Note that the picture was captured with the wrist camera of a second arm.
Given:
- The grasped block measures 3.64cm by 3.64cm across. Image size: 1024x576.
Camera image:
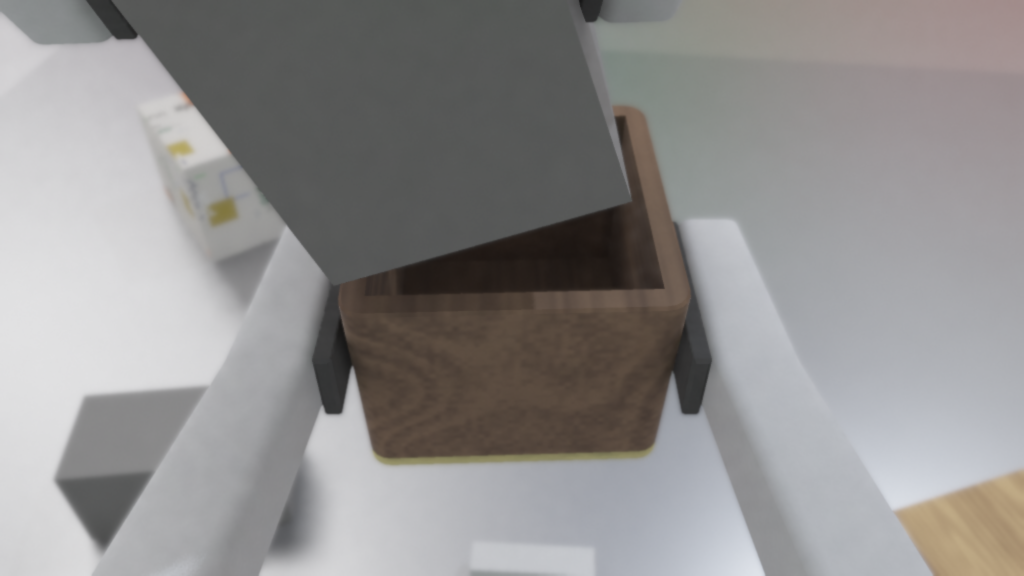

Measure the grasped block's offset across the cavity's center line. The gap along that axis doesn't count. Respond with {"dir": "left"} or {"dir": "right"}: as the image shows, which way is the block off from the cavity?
{"dir": "left"}
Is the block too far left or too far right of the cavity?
left
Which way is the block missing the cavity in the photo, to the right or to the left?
It's missing it to the left.
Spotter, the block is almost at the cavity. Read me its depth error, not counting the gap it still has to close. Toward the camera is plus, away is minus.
+2 mm
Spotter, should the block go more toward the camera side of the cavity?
No
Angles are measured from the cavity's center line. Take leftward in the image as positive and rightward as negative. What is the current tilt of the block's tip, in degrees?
-20°
